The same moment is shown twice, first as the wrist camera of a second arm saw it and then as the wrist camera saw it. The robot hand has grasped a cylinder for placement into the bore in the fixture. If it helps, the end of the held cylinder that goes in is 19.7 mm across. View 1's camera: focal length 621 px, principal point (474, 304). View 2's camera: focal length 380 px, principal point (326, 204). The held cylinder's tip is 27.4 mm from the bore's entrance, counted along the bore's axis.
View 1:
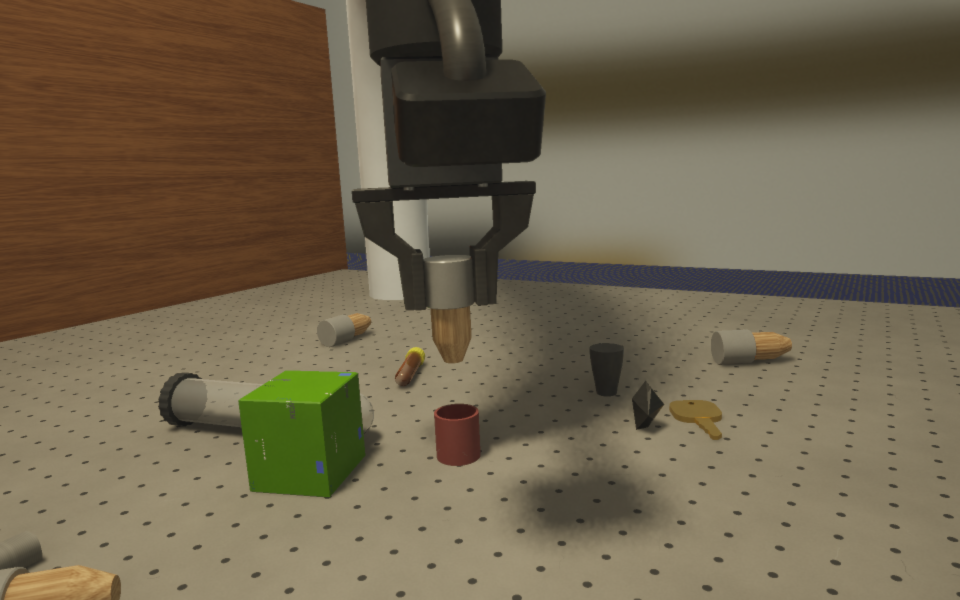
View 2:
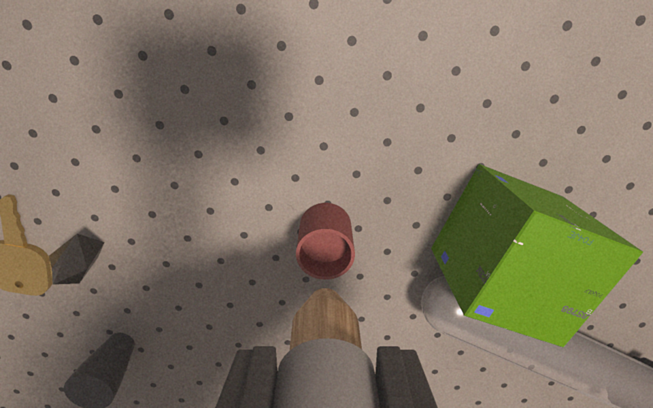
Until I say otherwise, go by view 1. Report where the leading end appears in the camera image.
(453, 360)
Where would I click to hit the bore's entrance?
(456, 411)
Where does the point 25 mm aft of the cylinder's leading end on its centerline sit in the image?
(450, 312)
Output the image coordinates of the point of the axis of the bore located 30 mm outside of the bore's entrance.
(453, 355)
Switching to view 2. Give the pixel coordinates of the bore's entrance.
(325, 255)
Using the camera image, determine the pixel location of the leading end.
(325, 300)
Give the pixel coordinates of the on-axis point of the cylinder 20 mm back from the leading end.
(325, 347)
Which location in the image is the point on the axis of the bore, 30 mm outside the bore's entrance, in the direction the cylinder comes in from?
(325, 305)
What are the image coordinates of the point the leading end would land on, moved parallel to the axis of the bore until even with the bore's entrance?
(325, 255)
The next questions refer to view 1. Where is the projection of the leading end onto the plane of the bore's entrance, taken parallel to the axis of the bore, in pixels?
(456, 411)
